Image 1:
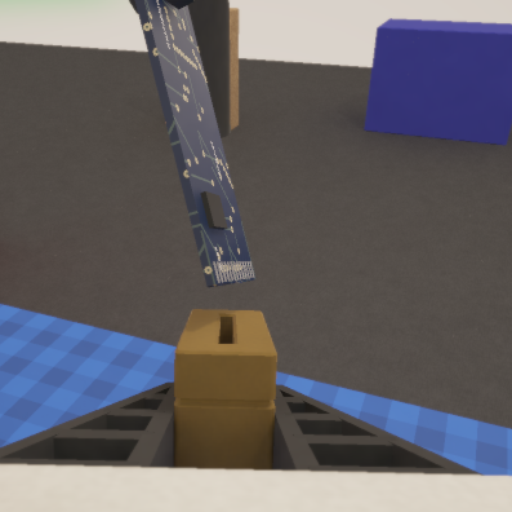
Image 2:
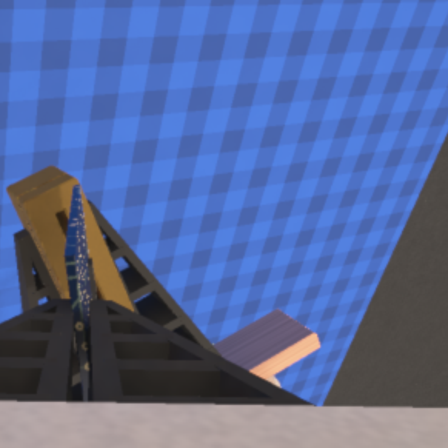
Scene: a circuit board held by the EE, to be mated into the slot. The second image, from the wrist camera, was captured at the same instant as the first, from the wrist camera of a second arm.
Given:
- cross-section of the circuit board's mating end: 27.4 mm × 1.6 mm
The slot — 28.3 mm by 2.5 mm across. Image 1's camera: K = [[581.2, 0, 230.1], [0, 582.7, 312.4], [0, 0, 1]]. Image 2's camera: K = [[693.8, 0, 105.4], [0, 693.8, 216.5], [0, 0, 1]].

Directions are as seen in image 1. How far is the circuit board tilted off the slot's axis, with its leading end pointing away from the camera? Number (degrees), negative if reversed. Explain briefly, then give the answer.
If it were straight, the circuit board would be seen about 84° from end-on
It's seen about 92° from end-on
Its rear end leans 92 - 84 = 8° further from the camera, so its leading end points nearer to the camera
Answer: -8
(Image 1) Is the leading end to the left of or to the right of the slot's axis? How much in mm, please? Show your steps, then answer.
Leading end at (234, 283), slot at (226, 326)
Gap along the axis ≈ 7.1 mm
Pushed straight in, it lands at (233, 320)
Its miss has a component of 6.9 px to the right
Scale that way ≈ 5.43 px/mm
Offset = 6.9 / 5.43 = 1.3 mm
Answer: right, 1.3 mm
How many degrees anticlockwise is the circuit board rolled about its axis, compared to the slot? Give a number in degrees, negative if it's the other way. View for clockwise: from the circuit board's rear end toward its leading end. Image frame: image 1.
-16
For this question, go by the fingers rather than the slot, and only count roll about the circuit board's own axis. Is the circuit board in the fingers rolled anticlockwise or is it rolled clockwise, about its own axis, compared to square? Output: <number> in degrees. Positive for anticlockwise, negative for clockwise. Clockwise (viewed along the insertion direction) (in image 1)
8
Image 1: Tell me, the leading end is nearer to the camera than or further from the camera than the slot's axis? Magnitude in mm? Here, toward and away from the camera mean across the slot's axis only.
further, 7.3 mm
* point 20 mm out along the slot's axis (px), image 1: (229, 212)
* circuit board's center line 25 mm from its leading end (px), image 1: (202, 153)
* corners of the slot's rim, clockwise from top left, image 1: (220, 314), (232, 314), (234, 343), (218, 343)
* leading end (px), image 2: (83, 240)
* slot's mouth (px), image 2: (81, 261)
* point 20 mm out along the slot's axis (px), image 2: (107, 284)
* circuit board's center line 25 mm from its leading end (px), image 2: (83, 269)
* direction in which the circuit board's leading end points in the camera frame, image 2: [-0.03, -0.20, 0.98]
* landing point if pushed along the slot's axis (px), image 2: (75, 234)
